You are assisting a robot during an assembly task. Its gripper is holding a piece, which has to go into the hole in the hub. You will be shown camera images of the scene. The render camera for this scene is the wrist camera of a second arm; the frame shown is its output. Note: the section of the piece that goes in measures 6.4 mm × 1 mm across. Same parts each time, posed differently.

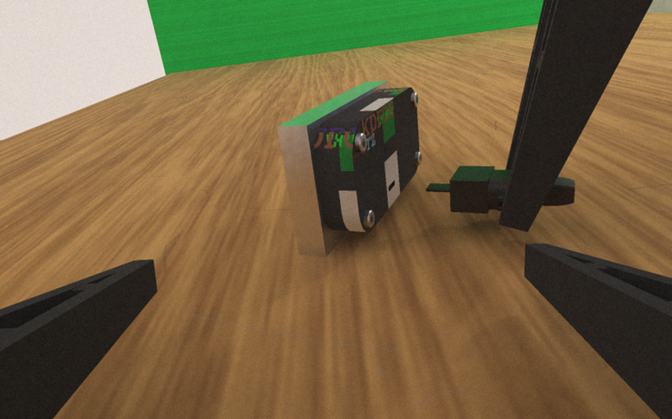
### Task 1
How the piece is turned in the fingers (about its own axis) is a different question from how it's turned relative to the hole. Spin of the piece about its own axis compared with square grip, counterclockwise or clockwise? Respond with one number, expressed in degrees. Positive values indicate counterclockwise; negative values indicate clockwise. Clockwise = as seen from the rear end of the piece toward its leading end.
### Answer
-2

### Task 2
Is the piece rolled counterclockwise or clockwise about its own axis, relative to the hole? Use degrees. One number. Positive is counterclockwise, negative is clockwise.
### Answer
-2

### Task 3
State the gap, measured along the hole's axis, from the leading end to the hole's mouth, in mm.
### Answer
13.4 mm

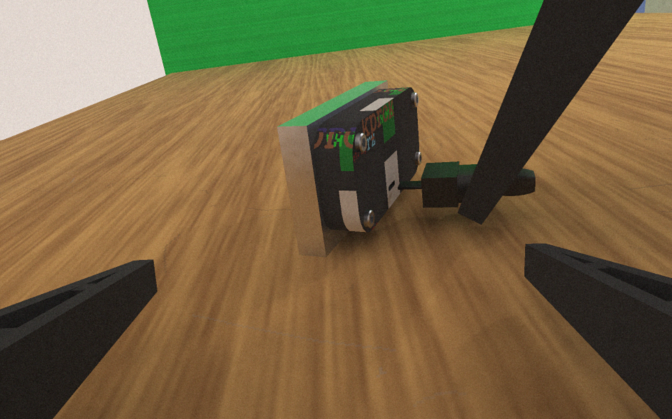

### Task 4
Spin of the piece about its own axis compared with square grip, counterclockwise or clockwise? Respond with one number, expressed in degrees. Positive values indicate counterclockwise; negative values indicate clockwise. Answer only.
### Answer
0

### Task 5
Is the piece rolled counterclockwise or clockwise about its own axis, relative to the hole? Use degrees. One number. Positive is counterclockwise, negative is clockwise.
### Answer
0

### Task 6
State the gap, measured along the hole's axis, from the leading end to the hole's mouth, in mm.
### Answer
2.6 mm
